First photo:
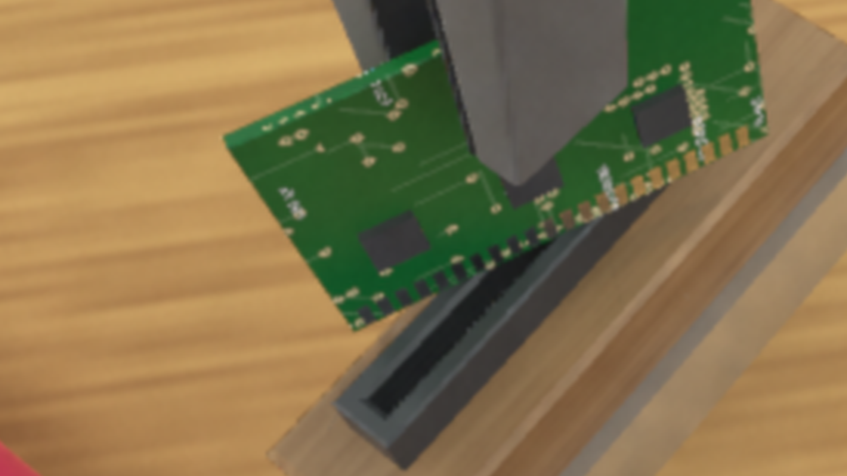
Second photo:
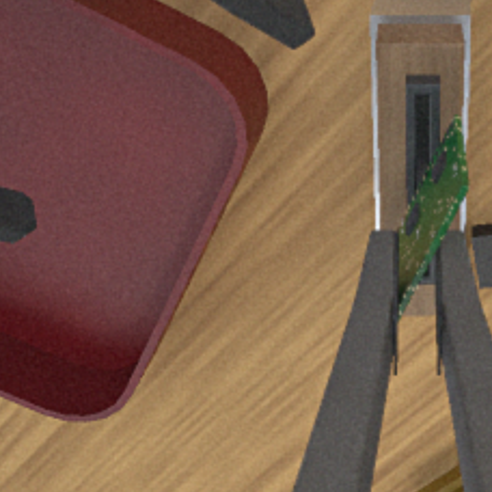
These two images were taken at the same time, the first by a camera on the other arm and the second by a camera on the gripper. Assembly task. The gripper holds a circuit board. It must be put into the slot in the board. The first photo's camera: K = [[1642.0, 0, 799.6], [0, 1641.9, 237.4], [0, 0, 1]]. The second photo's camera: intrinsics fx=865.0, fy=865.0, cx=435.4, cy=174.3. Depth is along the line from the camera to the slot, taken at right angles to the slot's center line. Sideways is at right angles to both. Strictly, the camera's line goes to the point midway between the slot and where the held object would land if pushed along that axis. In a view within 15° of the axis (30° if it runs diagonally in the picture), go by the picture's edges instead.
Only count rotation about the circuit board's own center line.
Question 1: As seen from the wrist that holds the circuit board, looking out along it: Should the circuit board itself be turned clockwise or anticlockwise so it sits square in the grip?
anticlockwise
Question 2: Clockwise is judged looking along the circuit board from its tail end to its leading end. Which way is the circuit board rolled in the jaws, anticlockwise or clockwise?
clockwise
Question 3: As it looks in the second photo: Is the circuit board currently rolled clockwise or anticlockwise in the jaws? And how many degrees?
24 deg clockwise
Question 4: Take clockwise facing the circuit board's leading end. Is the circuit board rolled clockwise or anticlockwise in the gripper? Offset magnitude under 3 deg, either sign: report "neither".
anticlockwise
